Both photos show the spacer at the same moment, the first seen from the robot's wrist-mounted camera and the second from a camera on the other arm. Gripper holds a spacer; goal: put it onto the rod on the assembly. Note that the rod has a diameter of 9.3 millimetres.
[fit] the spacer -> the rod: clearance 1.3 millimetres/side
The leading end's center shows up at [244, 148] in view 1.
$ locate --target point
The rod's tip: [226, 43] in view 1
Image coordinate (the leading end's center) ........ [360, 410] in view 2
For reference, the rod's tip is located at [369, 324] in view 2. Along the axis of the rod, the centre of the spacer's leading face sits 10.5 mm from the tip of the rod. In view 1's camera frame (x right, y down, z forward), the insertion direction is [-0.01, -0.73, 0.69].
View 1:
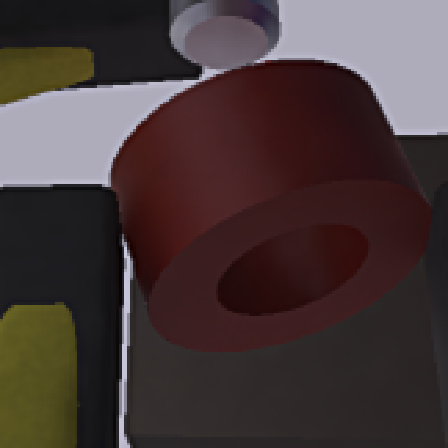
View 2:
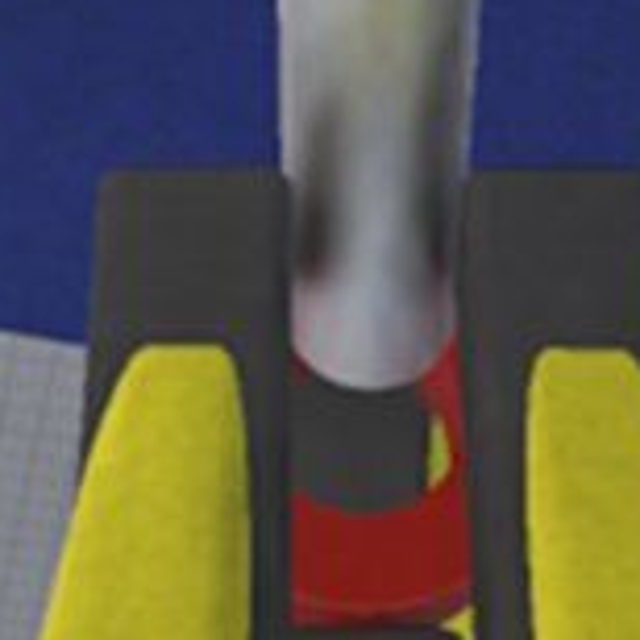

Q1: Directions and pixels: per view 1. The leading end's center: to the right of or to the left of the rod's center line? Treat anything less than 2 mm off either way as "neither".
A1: neither
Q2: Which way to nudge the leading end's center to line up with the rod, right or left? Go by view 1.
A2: left
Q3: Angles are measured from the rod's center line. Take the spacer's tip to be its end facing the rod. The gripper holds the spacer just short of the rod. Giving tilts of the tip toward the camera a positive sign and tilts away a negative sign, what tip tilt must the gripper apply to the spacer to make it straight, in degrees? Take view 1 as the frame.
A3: -2°
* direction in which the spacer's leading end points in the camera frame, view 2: [-0.02, -0.52, -0.86]
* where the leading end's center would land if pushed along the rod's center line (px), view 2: [363, 307]
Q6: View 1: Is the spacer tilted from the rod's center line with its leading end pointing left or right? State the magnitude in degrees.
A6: 16° left
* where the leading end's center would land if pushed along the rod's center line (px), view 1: [238, 46]
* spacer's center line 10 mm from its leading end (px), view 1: [286, 255]
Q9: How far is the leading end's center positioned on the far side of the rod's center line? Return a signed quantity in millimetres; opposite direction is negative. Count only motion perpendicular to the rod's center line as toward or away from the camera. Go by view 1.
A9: 0.4
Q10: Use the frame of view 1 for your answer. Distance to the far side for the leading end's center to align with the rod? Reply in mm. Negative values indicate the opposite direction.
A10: -0.4
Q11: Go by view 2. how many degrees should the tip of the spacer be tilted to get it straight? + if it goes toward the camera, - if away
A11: -16°
